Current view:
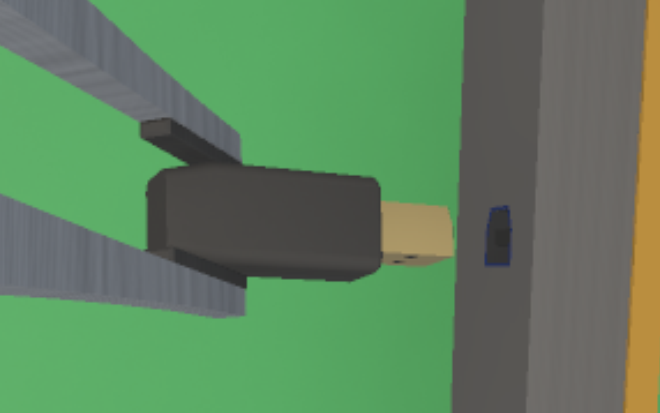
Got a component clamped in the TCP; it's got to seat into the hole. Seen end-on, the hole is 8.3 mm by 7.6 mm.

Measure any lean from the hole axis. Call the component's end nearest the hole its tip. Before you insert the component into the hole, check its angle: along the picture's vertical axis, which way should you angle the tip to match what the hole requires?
Up
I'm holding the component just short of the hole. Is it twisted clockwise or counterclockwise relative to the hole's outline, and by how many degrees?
Counterclockwise, 10 degrees.
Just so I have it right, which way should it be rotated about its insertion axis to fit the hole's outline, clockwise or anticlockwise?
Clockwise
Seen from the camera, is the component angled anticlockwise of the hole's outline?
Yes
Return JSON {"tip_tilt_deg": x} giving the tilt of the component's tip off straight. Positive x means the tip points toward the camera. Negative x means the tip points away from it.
{"tip_tilt_deg": -11}
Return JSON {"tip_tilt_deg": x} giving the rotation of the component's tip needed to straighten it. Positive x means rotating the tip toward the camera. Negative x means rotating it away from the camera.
{"tip_tilt_deg": 11}
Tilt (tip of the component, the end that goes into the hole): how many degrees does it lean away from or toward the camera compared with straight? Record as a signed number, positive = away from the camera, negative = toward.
11°
